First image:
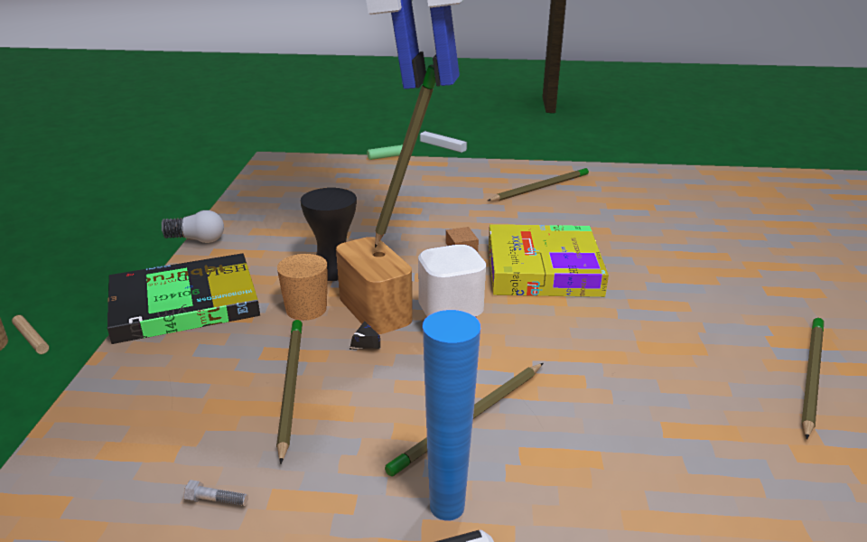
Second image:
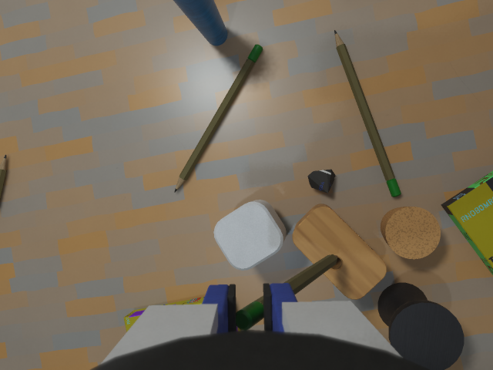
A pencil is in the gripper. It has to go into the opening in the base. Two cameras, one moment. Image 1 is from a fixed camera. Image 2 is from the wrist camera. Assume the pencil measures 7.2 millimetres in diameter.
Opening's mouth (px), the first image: (378, 253)
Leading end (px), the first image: (375, 247)
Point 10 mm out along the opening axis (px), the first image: (378, 241)
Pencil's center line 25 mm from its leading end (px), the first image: (385, 217)
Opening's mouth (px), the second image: (335, 263)
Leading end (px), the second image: (337, 256)
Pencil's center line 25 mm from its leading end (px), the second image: (326, 263)
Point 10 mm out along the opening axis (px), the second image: (336, 266)
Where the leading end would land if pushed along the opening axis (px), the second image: (336, 253)
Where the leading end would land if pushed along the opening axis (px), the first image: (375, 257)
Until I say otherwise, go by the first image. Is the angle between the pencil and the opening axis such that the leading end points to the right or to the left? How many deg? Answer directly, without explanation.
17.2 degrees left
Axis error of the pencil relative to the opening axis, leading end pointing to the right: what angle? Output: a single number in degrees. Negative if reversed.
-17.2
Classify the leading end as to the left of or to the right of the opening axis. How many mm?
2.4 mm left
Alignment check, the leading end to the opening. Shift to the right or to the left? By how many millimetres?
2.4 mm right
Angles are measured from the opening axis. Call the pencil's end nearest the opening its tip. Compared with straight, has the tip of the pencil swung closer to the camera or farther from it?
farther
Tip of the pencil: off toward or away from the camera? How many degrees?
Away, 5.2°
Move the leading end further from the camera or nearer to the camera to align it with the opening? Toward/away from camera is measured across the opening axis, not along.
Further
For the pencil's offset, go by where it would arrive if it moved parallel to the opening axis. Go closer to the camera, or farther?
Farther.
